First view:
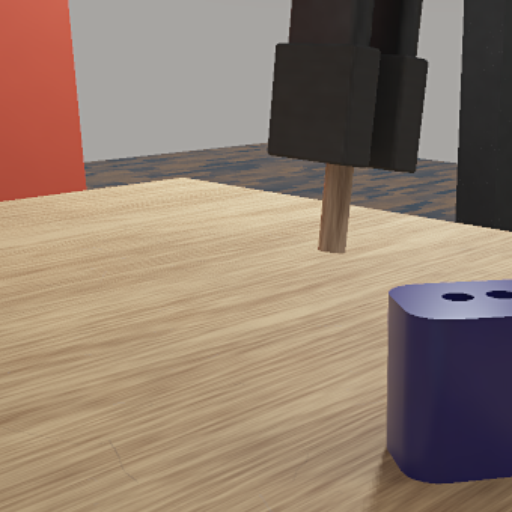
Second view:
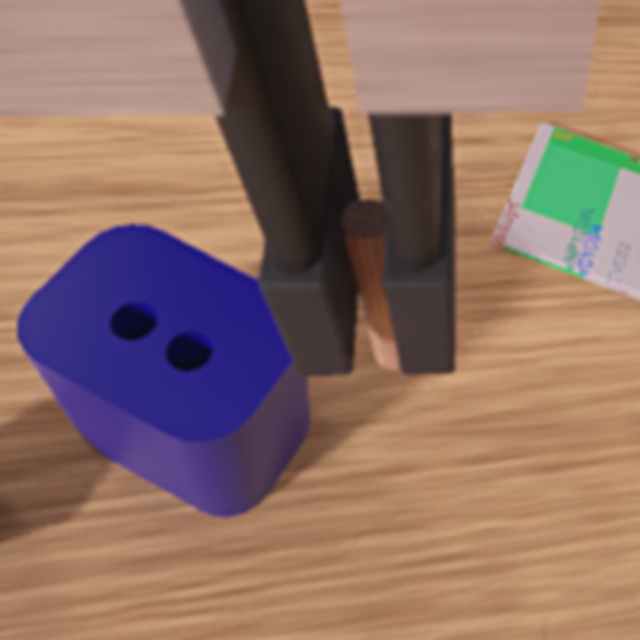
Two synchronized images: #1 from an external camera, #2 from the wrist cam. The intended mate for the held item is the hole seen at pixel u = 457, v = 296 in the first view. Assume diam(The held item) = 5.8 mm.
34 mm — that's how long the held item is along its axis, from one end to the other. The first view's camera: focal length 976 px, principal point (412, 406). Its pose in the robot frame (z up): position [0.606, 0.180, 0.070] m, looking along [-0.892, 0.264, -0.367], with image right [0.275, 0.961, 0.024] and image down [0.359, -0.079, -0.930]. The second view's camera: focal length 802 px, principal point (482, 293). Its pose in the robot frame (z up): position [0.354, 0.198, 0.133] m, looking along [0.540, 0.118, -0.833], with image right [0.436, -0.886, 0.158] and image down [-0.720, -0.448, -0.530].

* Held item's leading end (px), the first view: (331, 251)
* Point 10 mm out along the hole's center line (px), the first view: (459, 254)
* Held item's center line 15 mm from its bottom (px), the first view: (338, 178)
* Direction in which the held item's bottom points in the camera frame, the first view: [-0.12, 0.96, 0.25]
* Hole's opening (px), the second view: (189, 351)
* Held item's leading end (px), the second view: (394, 352)
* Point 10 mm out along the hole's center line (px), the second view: (179, 320)
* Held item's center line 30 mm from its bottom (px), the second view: (371, 240)
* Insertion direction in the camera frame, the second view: [-0.16, 0.53, 0.83]
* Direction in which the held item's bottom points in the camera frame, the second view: [0.00, 0.51, 0.86]
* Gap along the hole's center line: 14.2 mm
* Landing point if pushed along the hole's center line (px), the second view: (388, 392)
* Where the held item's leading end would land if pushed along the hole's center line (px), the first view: (332, 316)

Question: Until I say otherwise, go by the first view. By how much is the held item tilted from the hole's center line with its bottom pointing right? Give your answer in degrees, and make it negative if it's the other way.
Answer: -5.5

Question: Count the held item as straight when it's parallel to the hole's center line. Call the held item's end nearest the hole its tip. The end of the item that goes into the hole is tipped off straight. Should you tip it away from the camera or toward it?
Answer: away

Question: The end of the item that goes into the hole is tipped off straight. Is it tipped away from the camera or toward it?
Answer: toward

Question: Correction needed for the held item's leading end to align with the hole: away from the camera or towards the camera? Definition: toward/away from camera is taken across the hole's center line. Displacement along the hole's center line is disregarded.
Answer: Away

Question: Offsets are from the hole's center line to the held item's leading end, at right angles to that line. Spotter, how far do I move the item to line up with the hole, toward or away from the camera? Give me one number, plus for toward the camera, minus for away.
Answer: -18.2 mm

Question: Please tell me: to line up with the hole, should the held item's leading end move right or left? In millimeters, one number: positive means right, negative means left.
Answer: 28.0

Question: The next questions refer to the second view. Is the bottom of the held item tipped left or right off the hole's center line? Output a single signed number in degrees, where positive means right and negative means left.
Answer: 9.0

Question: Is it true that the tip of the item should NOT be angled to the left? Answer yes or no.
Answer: no
